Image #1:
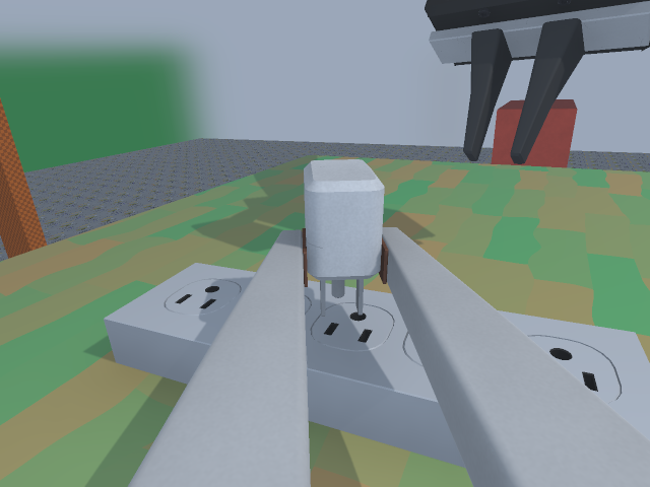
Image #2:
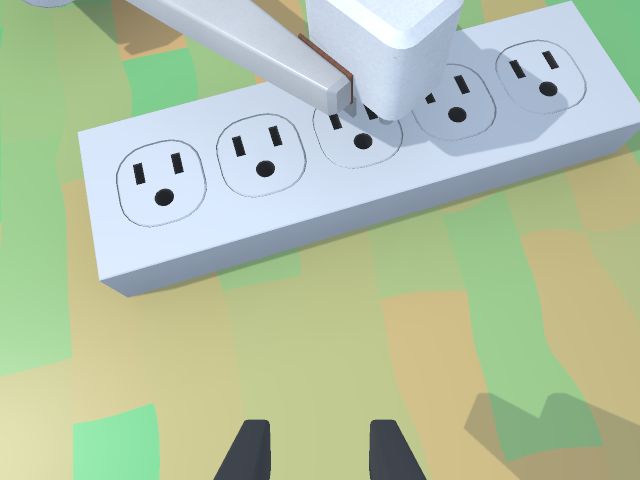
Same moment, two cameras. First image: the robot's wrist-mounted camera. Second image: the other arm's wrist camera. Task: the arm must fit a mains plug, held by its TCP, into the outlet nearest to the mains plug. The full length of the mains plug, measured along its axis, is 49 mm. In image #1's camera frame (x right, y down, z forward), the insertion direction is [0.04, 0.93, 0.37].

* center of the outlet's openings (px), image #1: [352, 324]
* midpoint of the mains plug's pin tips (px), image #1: [339, 303]
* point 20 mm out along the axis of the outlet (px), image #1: [351, 275]
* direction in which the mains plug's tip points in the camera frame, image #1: [0.01, 0.92, 0.39]
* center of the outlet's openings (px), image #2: [357, 126]
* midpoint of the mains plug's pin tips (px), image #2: [372, 108]
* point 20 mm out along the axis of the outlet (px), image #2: [360, 88]
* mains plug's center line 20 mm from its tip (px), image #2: [375, 65]
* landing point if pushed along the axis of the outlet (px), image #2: [371, 122]
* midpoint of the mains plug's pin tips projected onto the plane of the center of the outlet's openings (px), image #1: [340, 322]
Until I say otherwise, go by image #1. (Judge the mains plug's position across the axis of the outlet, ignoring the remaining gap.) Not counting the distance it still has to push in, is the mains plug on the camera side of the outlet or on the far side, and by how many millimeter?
On the far side, 1.7 mm.
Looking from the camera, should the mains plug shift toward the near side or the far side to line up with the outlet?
Near side
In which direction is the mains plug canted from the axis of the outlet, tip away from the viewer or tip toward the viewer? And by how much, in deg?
1 degree away
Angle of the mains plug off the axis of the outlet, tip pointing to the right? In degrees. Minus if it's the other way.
-2
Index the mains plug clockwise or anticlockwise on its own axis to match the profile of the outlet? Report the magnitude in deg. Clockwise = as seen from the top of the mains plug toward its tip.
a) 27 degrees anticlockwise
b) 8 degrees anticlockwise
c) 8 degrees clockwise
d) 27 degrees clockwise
d
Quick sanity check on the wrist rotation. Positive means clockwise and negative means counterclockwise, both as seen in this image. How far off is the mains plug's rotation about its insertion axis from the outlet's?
-27°
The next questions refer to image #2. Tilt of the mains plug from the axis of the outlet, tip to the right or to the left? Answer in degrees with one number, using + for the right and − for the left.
2
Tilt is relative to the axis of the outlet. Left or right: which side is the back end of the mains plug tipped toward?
Left
